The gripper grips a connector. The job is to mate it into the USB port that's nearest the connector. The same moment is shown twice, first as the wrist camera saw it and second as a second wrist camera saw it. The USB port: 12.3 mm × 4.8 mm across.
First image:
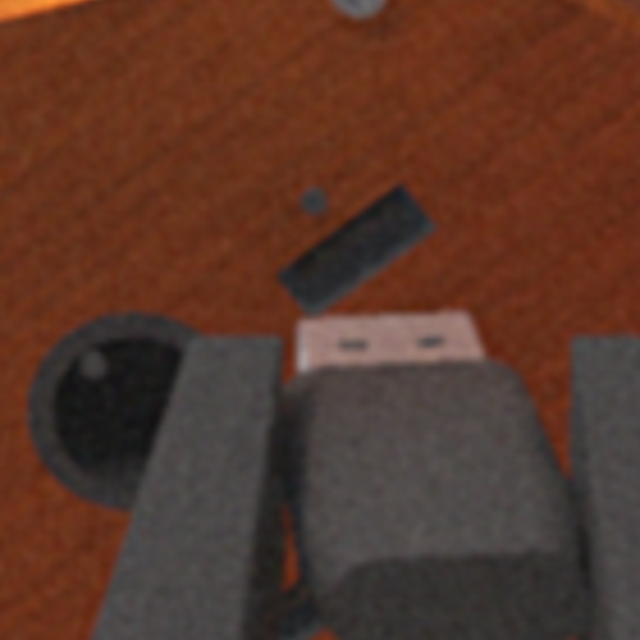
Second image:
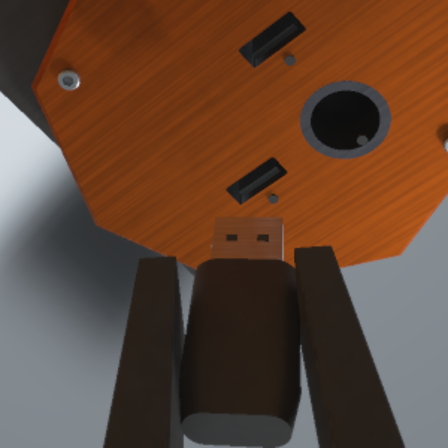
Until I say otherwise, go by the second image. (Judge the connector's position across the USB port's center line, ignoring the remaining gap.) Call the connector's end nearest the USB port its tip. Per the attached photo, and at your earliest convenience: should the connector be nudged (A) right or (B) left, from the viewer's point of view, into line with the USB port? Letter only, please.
A
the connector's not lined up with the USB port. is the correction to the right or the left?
to the right
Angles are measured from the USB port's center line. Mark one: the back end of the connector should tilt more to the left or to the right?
right
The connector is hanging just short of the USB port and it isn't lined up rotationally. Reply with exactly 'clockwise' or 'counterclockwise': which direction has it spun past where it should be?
clockwise
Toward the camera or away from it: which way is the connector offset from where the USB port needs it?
Toward
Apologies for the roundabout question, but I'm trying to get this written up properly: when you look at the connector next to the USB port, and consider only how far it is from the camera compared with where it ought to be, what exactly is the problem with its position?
It's too close to the camera
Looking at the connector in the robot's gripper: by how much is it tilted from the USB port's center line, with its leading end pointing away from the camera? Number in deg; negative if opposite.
-2
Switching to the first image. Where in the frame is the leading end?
(384, 345)
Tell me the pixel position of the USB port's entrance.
(355, 251)
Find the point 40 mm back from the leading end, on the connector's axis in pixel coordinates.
(457, 600)
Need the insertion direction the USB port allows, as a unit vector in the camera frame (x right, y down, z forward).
[-0.03, -0.26, 0.96]
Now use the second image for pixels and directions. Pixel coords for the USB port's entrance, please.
(256, 181)
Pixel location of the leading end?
(249, 226)
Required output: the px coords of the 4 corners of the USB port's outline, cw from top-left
(224, 189), (273, 156), (288, 172), (240, 205)
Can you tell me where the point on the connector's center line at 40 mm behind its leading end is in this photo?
(236, 426)
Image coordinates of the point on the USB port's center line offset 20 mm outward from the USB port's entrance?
(256, 247)
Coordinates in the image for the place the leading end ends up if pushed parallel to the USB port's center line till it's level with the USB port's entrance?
(249, 175)
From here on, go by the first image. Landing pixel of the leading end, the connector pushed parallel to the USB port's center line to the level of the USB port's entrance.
(371, 268)
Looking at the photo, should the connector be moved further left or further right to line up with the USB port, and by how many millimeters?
Further left, 1 mm
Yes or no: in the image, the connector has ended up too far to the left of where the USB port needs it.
No
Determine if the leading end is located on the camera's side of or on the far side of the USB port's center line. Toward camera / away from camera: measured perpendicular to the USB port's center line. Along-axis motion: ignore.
Far side
